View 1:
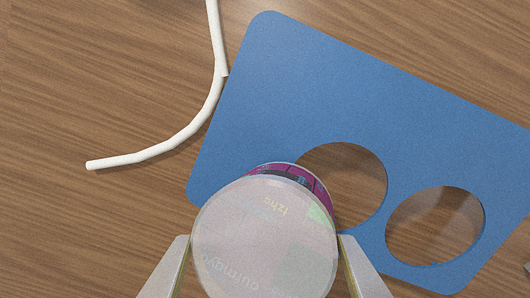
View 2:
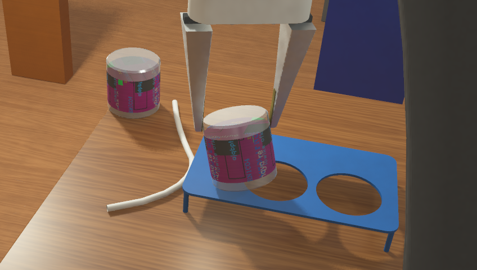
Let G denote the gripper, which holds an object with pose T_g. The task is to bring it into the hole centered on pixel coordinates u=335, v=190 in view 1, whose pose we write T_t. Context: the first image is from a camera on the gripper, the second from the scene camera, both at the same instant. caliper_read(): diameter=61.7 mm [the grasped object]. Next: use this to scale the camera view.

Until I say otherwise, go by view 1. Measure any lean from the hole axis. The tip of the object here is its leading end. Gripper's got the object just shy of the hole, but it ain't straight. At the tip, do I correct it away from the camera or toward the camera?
Toward
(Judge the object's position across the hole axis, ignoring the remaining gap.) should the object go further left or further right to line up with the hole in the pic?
further right
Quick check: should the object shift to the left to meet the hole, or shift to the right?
It should shift to the right.
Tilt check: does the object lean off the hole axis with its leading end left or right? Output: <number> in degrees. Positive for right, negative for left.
6
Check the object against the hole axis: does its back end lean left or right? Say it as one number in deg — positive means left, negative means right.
6
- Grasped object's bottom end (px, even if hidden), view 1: (280, 212)
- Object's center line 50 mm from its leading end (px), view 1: (265, 242)
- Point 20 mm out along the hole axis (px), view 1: (342, 208)
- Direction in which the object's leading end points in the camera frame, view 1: [0.18, -0.08, 0.98]
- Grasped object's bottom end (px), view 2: (244, 178)
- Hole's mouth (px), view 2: (275, 179)
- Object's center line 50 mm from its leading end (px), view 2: (236, 129)
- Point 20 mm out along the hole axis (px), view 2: (277, 163)
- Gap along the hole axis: 11.2 mm
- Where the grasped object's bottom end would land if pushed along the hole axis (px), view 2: (243, 187)
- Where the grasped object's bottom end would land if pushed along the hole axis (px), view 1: (279, 202)
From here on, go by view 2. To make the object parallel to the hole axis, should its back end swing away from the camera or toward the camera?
Toward
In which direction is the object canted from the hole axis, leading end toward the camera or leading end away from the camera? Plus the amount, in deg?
Toward, 14°
